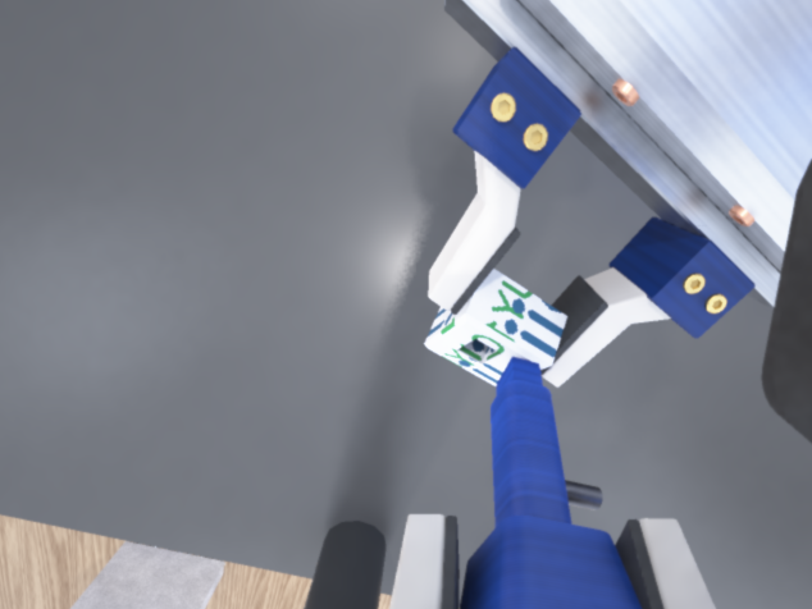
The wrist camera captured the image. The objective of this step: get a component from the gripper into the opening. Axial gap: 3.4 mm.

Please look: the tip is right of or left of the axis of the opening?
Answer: Right
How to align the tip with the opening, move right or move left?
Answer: Left
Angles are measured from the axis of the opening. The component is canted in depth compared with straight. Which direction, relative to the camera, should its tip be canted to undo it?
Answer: Toward the camera
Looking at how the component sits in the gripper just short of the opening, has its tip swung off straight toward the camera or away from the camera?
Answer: Its tip has swung 25° away from the camera.
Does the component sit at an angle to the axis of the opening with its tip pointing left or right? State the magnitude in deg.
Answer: 15° left
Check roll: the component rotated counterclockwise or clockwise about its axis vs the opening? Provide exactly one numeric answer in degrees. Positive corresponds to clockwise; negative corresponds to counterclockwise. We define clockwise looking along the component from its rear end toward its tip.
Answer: -13
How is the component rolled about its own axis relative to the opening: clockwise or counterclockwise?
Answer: Counterclockwise
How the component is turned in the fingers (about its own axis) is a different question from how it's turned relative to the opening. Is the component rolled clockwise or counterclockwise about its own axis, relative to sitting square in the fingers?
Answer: Clockwise
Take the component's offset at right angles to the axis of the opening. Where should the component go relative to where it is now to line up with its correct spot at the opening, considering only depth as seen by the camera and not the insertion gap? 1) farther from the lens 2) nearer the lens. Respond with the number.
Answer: 1
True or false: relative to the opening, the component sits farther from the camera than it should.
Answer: False
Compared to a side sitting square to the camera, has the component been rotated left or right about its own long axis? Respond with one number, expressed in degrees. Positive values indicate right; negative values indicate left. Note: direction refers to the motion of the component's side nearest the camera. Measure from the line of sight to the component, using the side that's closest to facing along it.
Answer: 28
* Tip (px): x=517, y=373
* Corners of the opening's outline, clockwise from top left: x=456, y=349, x=475, y=338, x=502, y=354, x=481, y=364
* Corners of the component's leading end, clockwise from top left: x=512, y=355, x=538, y=363, x=521, y=388, x=496, y=382
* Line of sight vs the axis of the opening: 65°
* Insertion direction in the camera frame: [0.35, -0.87, 0.36]
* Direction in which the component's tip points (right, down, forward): [0.04, -0.70, 0.71]
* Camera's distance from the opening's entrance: 11.5 cm
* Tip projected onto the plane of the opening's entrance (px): x=521, y=361
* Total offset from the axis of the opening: 11.3 mm
